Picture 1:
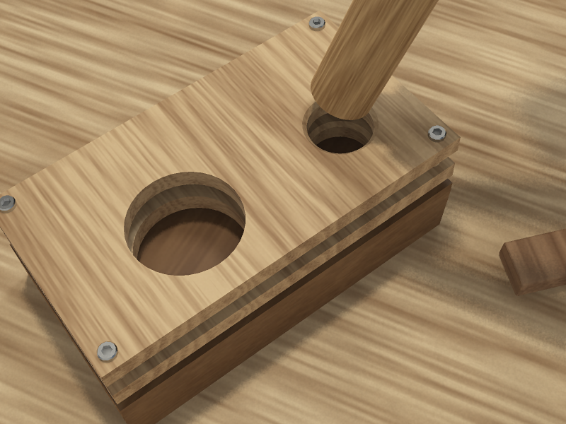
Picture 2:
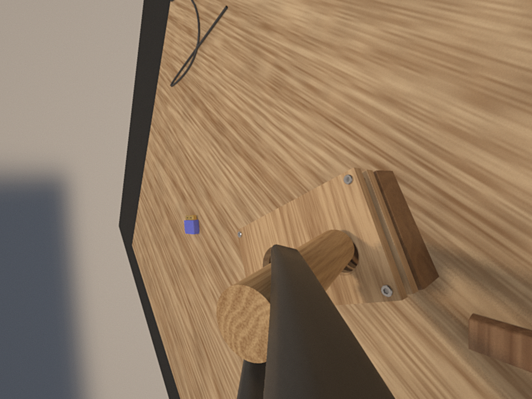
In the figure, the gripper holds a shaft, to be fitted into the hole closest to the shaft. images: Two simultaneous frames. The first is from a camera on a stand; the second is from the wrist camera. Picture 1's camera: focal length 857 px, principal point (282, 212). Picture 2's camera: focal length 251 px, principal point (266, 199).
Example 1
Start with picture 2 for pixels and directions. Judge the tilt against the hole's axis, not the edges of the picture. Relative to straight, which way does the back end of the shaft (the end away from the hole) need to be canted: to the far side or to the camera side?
Far side
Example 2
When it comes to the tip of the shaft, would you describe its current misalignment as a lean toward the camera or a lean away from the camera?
Away
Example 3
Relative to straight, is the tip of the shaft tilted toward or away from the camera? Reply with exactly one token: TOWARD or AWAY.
AWAY
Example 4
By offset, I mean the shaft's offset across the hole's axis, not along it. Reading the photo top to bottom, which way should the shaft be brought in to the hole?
Toward the bottom
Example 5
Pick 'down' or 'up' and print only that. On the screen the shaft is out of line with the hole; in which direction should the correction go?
down
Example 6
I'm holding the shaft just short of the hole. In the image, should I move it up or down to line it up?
down
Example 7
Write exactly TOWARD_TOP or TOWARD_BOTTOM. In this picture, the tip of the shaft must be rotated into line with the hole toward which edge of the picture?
TOWARD_BOTTOM
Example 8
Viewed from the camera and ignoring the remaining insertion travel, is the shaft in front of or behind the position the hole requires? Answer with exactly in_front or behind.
in_front
